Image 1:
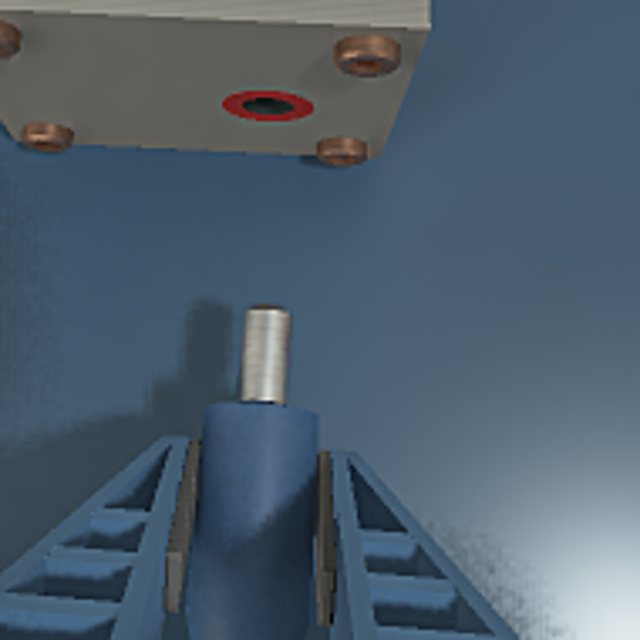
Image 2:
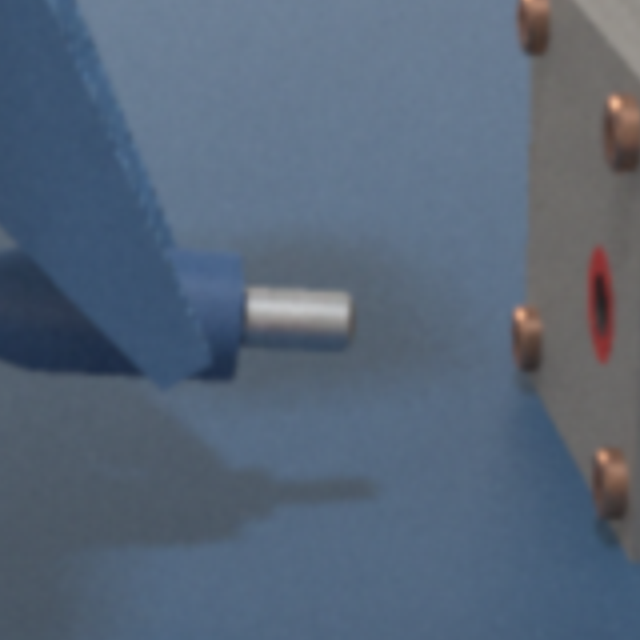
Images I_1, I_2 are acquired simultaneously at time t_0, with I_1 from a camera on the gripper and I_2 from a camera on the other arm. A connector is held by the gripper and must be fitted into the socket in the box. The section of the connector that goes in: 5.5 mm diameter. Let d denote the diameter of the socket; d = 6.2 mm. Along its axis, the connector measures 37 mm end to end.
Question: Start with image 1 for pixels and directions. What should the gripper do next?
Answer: Tilt the connector's back end 7° to the far side, pivoting on its tip. Move the connector 1 mm left. Then slide it straight in.
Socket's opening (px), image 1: (268, 106)
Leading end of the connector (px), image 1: (268, 308)
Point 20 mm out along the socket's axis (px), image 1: (260, 275)
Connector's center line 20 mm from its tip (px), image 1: (255, 507)
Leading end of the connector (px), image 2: (352, 323)
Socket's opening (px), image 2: (600, 305)
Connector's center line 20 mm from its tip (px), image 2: (137, 312)
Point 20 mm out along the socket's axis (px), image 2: (388, 319)
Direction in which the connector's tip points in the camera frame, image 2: [1.00, 0.04, 0.09]
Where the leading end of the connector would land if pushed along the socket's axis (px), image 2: (603, 306)
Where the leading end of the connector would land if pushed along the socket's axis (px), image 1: (277, 106)
